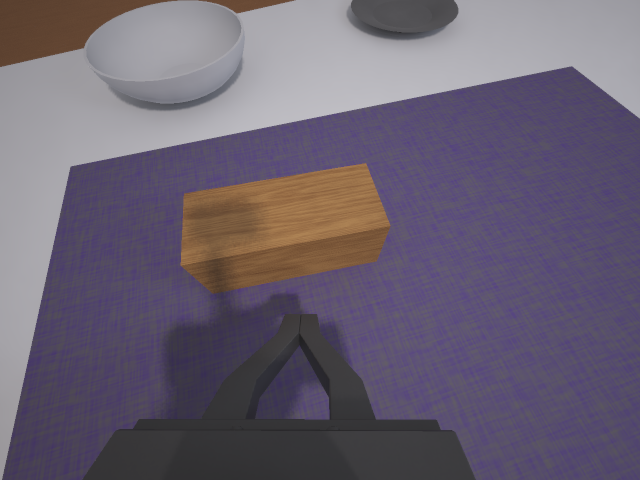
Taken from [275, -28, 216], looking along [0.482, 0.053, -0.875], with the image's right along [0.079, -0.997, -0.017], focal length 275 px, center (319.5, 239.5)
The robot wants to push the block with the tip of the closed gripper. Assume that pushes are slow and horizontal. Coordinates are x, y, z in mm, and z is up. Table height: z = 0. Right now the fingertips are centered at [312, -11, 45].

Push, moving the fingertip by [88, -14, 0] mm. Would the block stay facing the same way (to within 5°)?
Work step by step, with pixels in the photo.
The push goes from [301, 320] to [331, 205].
In the photo, it goes mostly up.
The center of mass is at [287, 230]. Projected to the push's height, it's at [285, 218].
The push's line passes right of the center of mass.
Pushing up, right of the center of mass, turns it counterclockwise.
Answer: No
